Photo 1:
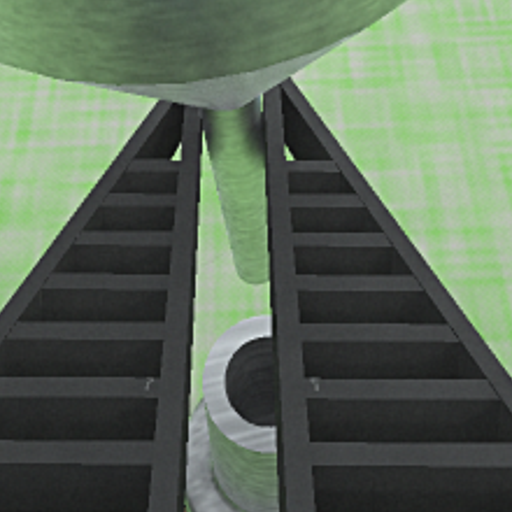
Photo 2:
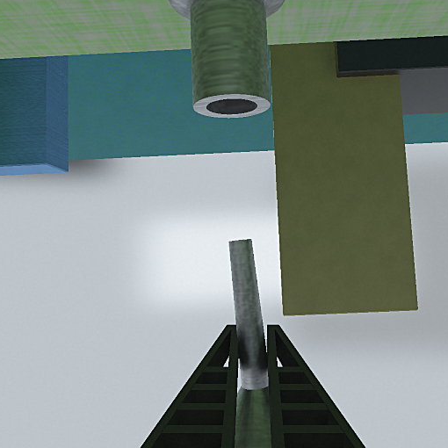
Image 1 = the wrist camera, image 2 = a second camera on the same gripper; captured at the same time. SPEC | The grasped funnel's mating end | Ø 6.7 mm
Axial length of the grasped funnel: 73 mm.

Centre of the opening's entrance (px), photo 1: (268, 380)
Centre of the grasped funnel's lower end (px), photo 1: (257, 263)
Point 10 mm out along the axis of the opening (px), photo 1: (266, 347)
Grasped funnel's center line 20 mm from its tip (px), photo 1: (239, 161)
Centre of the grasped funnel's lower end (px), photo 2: (240, 240)
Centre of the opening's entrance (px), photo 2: (231, 107)
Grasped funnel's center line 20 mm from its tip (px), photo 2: (249, 327)
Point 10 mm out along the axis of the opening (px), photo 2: (233, 148)
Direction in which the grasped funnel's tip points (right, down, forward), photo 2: [-0.11, -0.99, 0.05]
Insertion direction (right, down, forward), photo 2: [-0.04, -0.99, 0.10]
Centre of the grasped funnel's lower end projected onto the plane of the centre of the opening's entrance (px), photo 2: (234, 106)
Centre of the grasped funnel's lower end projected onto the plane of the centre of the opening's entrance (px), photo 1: (263, 380)
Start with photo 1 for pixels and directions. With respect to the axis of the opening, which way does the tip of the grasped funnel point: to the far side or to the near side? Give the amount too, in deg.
3 deg to the near side
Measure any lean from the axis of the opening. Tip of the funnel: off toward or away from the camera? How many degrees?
Toward, 3°
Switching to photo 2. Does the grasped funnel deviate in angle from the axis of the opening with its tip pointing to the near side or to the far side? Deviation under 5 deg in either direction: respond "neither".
neither
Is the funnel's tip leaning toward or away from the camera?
It's leaning toward the camera.
